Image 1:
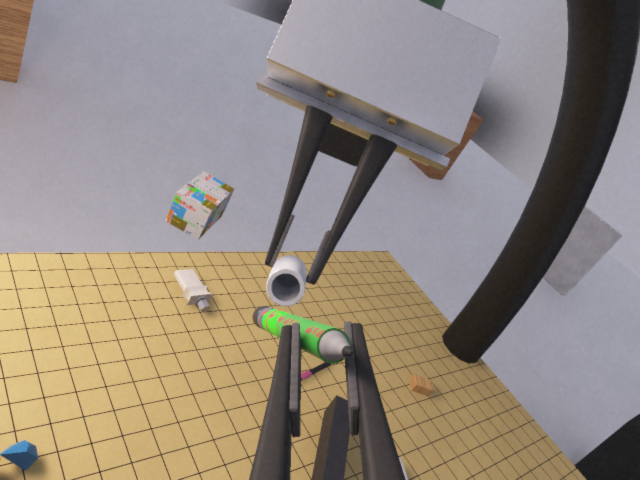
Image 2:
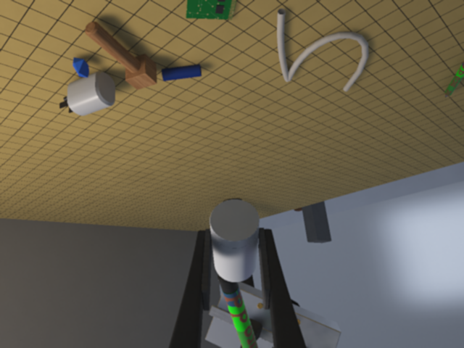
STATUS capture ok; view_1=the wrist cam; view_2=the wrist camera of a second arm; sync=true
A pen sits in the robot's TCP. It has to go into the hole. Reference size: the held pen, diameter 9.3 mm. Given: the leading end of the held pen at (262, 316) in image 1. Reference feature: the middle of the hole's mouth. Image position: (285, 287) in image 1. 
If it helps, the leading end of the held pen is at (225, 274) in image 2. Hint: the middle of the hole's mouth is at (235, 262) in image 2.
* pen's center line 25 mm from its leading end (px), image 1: (276, 322)
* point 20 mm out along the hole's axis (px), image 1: (283, 298)
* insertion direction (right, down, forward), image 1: [-0.01, -0.14, 0.99]
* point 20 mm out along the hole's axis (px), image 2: (235, 281)
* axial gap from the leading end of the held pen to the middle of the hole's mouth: 30 mm
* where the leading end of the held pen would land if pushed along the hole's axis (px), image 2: (224, 246)
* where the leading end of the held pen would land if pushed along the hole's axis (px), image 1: (269, 298)
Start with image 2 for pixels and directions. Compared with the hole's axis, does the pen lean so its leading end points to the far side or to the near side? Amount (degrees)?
18° to the far side
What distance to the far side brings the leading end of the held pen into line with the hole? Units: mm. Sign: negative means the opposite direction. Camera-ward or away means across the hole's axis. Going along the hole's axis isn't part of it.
-8
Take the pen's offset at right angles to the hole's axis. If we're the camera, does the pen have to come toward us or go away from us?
toward us
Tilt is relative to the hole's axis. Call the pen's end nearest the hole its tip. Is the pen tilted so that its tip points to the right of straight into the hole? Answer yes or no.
no
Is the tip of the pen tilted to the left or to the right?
The tip is tilted to the left.
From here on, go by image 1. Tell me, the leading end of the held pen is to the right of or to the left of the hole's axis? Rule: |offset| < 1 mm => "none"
left
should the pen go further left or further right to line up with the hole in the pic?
further right
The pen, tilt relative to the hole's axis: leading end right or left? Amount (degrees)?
18° left
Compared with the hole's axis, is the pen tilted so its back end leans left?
no
